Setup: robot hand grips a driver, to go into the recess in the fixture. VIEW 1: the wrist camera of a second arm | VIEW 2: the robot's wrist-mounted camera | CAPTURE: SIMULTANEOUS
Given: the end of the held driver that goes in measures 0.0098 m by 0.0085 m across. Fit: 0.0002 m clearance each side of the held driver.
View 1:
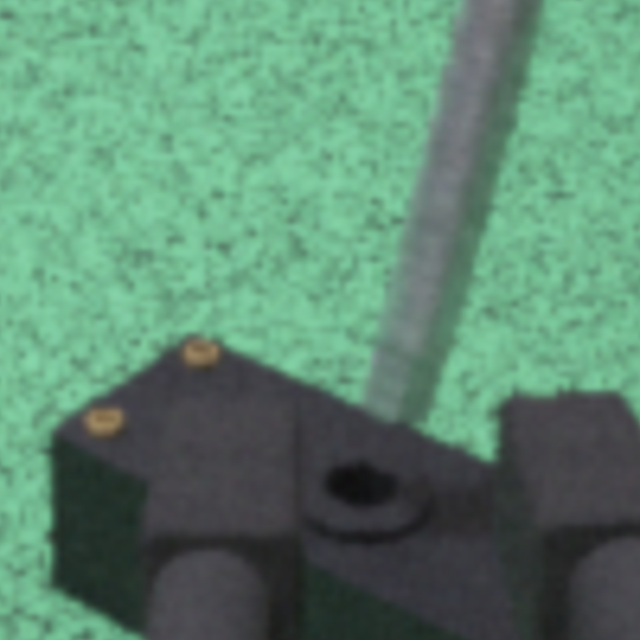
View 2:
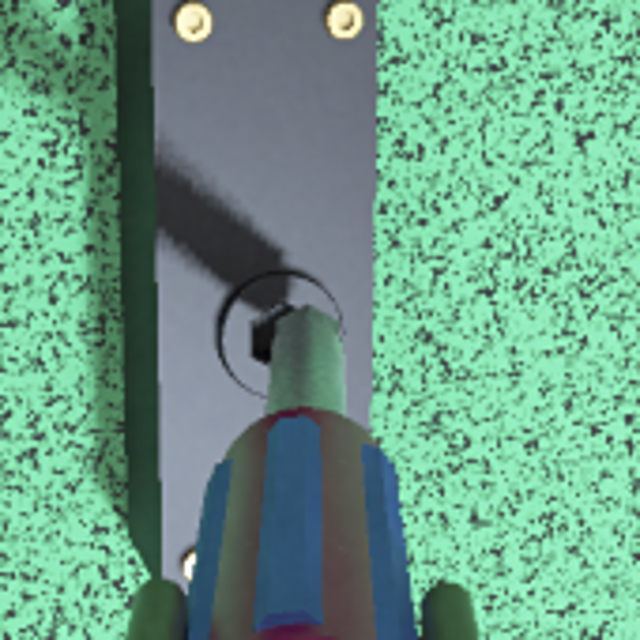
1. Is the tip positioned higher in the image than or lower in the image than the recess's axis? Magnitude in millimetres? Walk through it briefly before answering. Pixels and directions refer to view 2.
Tip at (307, 336), recess at (282, 337)
Gap along the axis ≈ 12.9 mm
Pushed straight in, it lands at (283, 314)
Its miss has a component of 22.6 px toward the top of the picture
Scale that way ≈ 6.63 px/mm
Offset = 22.6 / 6.63 = 3.4 mm
Final answer: higher, 3.4 mm
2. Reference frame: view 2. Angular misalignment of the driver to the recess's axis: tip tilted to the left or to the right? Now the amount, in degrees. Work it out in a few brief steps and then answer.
Tip at (307, 336)
50 mm back along its center line: (306, 440)
If it were straight, that would be at (424, 442)
The difference has a component of 113.8 px to the left
At about 8.25 px/mm, that's 113.8 / 8.25 = 13.8 mm
Its back end leans asin(13.8 / 50) = 16° that way, so its tip points to the right
Final answer: right, 16°
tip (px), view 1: (393, 412)
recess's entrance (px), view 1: (361, 483)
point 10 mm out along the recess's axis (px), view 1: (368, 421)
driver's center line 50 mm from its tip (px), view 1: (497, 22)
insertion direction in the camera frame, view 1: [-0.04, 0.89, 0.46]
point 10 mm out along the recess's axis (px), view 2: (301, 354)
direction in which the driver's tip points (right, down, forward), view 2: [-0.02, -0.32, 0.95]
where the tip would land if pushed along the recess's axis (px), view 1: (383, 493)
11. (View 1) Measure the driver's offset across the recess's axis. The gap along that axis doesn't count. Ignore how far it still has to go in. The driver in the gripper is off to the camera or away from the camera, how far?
To the camera, 1.6 mm.
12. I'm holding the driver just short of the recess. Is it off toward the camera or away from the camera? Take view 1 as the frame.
It's off toward the camera.
